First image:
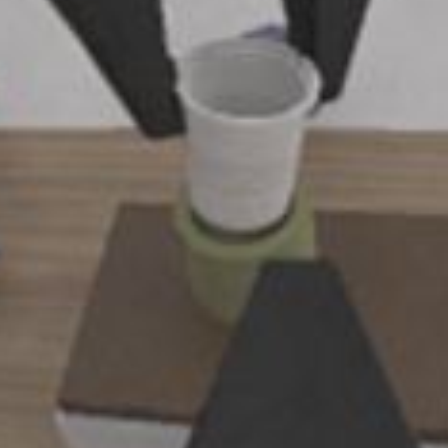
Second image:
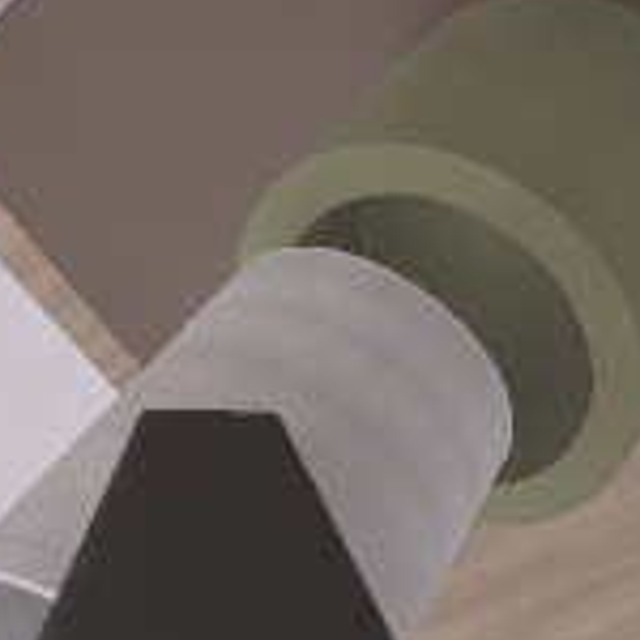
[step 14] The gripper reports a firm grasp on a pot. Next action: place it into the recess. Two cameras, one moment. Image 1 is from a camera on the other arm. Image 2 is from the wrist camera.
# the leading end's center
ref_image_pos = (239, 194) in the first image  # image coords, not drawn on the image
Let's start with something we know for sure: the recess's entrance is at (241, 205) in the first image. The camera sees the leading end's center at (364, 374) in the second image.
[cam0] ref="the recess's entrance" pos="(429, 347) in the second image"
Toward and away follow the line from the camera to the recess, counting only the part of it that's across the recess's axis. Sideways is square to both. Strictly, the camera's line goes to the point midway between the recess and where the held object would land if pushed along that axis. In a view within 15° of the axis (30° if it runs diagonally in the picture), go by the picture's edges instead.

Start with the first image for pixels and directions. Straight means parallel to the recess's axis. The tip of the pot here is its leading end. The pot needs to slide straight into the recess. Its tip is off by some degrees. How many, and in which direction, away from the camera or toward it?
3 degrees, toward the camera.
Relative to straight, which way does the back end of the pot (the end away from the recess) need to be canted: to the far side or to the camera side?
Camera side
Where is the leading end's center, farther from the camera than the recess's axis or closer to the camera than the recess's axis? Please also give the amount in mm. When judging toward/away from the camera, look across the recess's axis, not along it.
closer, 2.4 mm
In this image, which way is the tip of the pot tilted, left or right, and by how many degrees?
Left, 10 degrees
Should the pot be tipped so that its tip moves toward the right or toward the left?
Its tip should move toward the right.
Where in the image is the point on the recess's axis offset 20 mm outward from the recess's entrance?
(231, 146)
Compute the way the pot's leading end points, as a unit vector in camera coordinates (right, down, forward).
[-0.08, 0.69, 0.72]
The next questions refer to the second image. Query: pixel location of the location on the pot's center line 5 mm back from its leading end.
(330, 421)
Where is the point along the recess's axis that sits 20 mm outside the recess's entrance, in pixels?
(301, 506)
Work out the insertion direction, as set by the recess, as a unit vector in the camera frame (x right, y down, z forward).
[0.51, -0.60, 0.62]
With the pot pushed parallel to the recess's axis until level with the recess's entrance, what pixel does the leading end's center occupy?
(403, 328)
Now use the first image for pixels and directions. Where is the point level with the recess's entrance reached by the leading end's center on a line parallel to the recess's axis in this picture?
(243, 212)
